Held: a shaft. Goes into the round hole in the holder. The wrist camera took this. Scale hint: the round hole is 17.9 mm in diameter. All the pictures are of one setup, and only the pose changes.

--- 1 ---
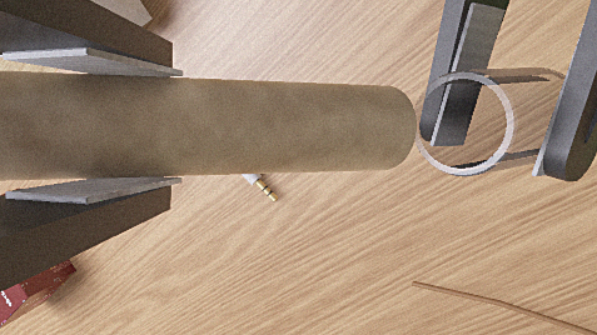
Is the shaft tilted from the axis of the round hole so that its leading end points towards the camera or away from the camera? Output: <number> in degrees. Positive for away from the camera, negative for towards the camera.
-9
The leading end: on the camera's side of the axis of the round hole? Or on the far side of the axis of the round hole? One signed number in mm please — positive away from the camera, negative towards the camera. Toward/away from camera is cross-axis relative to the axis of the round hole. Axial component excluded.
8.7
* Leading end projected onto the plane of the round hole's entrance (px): [418, 124]

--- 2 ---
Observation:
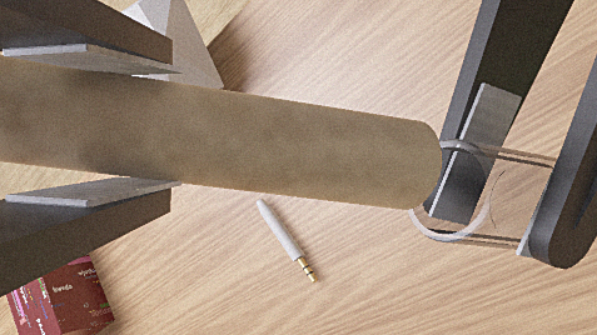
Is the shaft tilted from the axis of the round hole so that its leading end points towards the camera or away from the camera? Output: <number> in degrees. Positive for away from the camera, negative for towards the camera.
-9
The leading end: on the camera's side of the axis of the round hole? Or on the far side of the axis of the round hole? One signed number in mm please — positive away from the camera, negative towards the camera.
-2.9
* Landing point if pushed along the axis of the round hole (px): [461, 173]

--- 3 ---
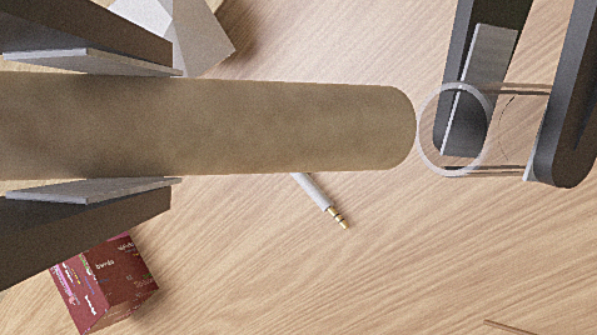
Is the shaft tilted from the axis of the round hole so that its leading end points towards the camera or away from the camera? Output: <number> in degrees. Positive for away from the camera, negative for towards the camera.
2
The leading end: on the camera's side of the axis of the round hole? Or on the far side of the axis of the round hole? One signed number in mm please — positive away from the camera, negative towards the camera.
-2.5
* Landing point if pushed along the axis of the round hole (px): [460, 128]

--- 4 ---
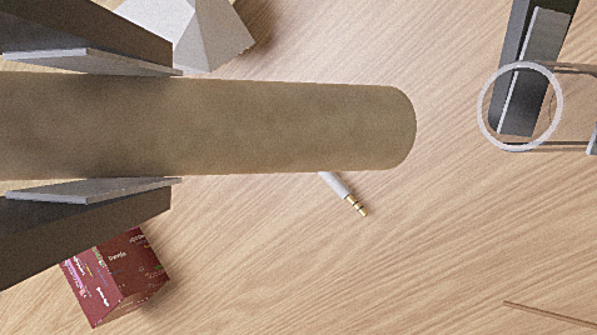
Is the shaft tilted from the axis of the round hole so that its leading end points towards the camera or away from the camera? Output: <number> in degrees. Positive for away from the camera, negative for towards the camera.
0
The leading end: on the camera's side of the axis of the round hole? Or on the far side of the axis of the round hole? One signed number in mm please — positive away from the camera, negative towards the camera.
-2.1
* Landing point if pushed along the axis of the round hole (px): [523, 128]

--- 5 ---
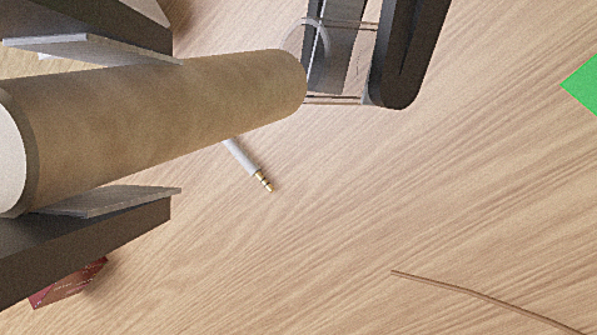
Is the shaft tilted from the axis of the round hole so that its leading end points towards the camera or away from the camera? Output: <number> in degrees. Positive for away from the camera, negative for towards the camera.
34
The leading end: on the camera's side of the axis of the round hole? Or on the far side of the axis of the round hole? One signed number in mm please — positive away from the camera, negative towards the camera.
-1.6
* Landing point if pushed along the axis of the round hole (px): [302, 85]

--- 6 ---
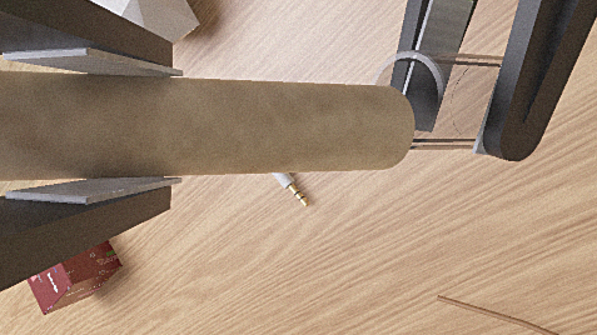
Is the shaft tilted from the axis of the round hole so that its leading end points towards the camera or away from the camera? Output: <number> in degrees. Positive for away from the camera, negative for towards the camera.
0
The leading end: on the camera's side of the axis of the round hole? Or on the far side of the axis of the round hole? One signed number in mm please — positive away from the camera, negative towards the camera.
-3.2
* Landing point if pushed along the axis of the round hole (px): [412, 128]

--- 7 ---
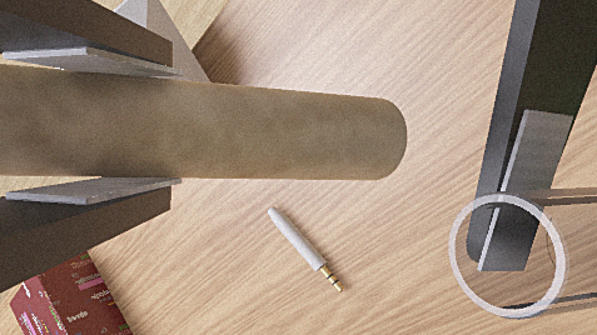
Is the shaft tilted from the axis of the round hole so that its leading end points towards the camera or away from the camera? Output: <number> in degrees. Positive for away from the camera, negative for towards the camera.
3
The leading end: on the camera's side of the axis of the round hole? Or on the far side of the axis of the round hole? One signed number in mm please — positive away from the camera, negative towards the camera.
24.8
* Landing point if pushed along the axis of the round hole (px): [381, 139]

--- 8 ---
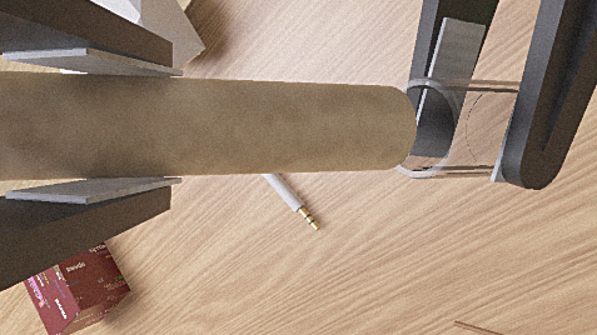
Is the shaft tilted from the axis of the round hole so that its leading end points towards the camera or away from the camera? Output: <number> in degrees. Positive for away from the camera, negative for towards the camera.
0
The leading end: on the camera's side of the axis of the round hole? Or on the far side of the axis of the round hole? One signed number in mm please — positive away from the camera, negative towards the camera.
0.0
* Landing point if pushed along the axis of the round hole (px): [416, 128]
